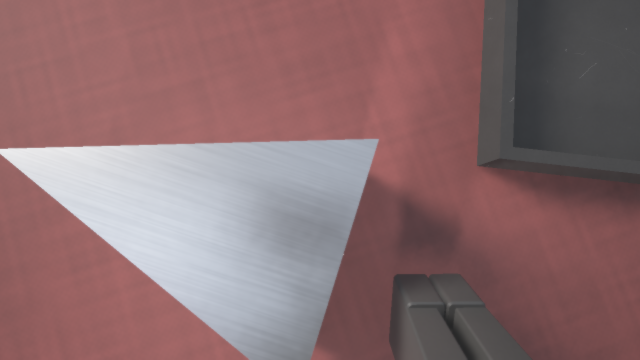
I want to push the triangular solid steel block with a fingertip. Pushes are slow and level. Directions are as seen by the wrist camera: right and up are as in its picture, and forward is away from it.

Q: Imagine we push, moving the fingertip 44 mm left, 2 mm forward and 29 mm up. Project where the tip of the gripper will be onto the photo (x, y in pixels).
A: (282, 214)

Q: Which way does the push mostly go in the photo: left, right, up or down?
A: left

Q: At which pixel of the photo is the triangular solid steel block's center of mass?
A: (241, 224)

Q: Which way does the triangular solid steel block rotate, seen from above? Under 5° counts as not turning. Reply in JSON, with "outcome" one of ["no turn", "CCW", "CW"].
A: {"outcome": "CCW"}

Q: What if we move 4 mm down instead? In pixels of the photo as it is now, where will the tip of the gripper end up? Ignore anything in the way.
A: (424, 321)

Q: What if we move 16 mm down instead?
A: (424, 359)
